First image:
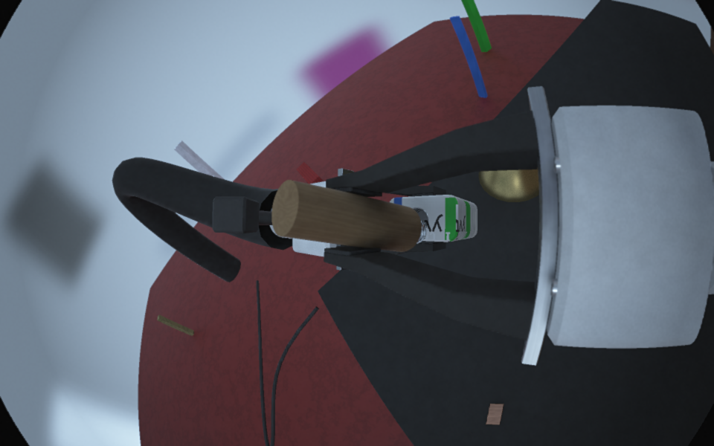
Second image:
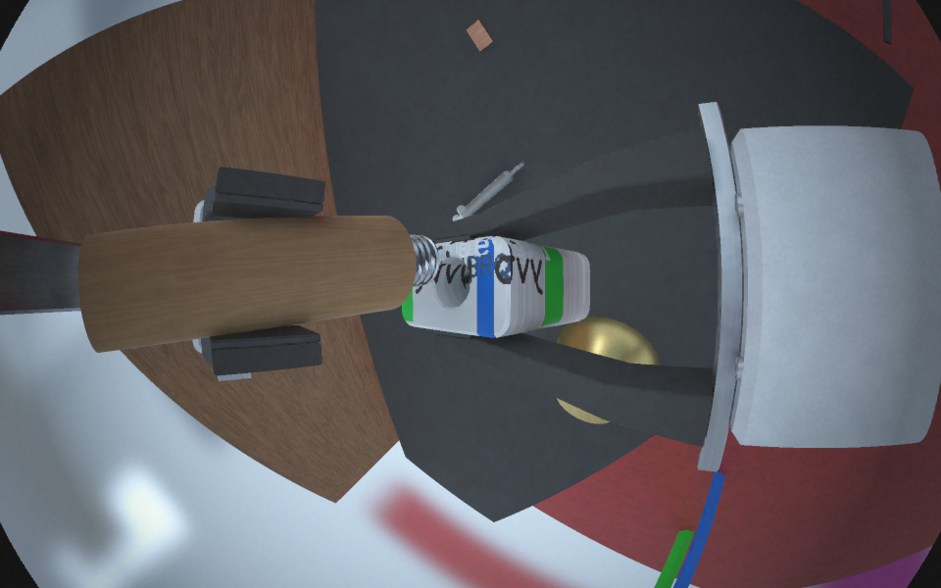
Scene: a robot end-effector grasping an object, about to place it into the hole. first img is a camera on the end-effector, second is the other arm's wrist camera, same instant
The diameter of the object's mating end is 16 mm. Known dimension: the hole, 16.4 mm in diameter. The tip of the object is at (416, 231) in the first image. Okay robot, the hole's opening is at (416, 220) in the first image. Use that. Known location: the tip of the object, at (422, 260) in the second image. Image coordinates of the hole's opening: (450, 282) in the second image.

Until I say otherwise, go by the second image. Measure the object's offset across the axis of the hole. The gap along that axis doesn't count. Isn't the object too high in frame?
Yes
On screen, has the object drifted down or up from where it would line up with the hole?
Up
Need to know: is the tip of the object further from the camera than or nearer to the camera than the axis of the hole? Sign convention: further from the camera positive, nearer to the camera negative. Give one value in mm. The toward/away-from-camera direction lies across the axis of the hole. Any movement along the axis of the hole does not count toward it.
4
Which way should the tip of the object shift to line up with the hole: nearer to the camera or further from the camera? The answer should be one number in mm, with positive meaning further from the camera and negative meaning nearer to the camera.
-4
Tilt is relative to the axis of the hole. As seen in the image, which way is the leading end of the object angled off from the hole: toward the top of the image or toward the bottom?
top
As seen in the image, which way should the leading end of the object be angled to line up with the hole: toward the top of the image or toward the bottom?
bottom
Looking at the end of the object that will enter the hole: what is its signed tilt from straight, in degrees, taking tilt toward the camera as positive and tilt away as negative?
-7°
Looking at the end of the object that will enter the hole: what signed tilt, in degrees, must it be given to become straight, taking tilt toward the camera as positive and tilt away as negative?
7°
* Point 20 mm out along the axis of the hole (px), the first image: (401, 219)
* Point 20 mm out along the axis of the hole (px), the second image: (398, 281)
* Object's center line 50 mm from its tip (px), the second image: (263, 273)
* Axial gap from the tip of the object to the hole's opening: 8 mm
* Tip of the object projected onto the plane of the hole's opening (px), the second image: (442, 261)
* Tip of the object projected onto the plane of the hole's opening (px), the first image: (421, 231)
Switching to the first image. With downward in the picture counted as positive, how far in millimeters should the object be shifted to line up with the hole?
-7 mm
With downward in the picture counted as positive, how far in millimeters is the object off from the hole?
+7 mm
